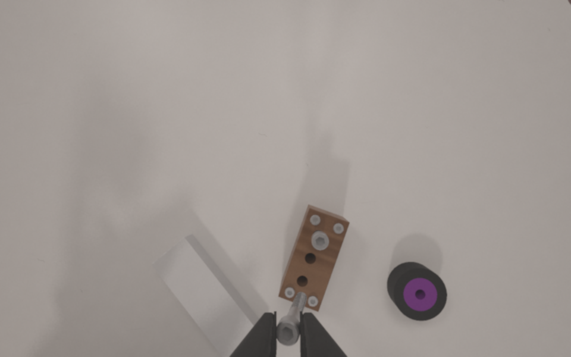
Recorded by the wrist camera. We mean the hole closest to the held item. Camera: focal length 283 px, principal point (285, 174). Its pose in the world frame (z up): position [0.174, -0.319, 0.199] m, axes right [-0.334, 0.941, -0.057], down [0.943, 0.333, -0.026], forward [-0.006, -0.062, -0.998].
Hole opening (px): (302, 281)
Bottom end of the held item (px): (301, 297)
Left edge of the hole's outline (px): (296, 281)
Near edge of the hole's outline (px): (302, 275)
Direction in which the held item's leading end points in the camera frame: [0.19, 0.10, 0.98]
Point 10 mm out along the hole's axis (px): (302, 287)
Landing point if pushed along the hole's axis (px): (301, 283)

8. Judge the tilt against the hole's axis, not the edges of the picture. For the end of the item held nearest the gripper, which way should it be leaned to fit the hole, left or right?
right

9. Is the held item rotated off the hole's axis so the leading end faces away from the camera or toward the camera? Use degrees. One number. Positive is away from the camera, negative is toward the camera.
4.2

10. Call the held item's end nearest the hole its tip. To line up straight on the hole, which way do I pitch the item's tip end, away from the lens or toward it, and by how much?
Toward the lens, 4.2°

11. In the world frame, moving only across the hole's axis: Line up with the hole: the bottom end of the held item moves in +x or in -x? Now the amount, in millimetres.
-x, 1.3 mm

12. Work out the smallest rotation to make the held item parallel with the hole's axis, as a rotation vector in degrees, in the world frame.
[-8, 1, 0]

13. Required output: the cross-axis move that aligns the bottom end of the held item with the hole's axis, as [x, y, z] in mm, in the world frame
[-1.3, 0.1, 0.0]

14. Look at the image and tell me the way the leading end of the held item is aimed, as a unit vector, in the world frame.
[0.02, 0.15, -0.99]

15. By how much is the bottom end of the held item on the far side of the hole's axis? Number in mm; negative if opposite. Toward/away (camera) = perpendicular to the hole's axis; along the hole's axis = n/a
1.1
